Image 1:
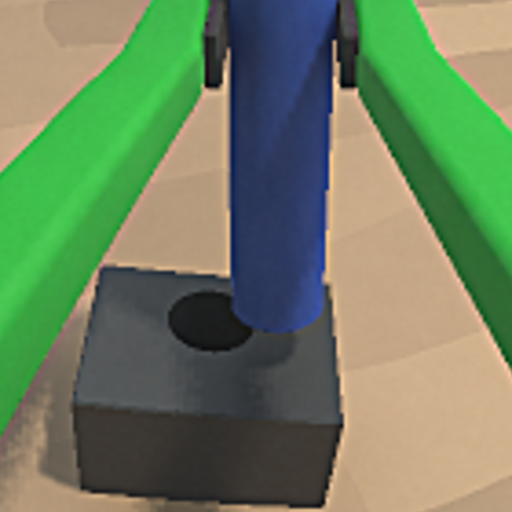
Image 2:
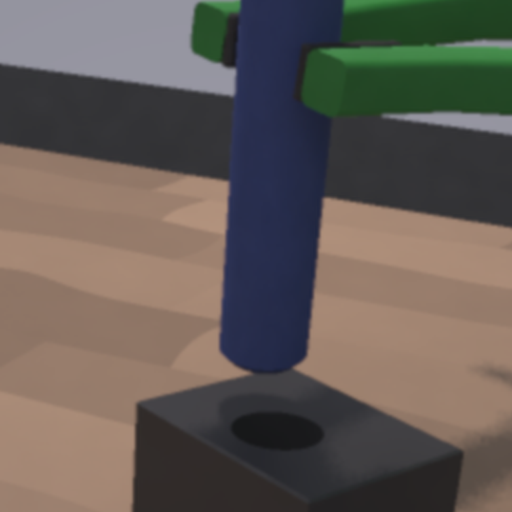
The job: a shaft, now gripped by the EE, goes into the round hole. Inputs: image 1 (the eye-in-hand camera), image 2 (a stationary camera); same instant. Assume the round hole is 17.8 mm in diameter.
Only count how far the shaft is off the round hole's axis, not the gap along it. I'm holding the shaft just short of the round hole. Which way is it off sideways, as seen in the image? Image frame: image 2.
Left.
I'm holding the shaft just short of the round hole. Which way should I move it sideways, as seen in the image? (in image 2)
Right.
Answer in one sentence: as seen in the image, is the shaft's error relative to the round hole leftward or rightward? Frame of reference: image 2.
Its error is leftward.
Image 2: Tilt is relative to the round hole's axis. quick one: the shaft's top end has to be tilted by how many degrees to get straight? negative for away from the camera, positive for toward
-8°
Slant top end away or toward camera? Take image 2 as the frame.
away
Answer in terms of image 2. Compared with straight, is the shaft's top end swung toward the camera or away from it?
The top end is swung toward the camera.
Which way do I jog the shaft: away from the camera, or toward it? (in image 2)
toward
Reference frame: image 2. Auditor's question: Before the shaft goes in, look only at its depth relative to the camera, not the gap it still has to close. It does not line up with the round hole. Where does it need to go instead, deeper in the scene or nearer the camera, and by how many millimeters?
Nearer the camera, 13.1 mm
